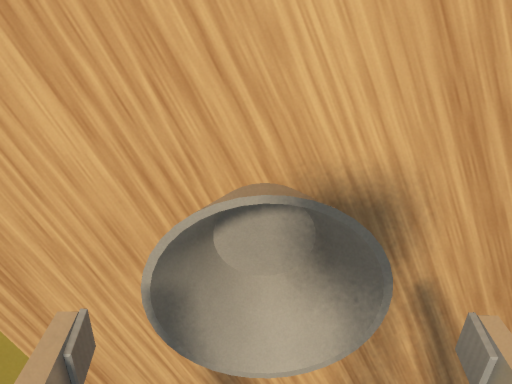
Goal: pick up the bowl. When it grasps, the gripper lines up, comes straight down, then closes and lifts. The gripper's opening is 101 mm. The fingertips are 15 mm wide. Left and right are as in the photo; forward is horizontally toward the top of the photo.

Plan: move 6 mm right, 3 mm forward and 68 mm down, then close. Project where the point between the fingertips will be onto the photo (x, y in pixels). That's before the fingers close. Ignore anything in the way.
[285, 186]

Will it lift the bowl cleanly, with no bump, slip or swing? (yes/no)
no

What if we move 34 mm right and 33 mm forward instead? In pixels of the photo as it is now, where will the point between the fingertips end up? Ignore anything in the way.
[425, 233]

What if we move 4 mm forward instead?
[278, 317]

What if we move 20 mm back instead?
[276, 374]

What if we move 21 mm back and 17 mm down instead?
[274, 330]

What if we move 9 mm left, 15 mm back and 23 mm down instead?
[247, 305]

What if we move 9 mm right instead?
[312, 328]

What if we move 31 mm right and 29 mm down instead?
[369, 257]
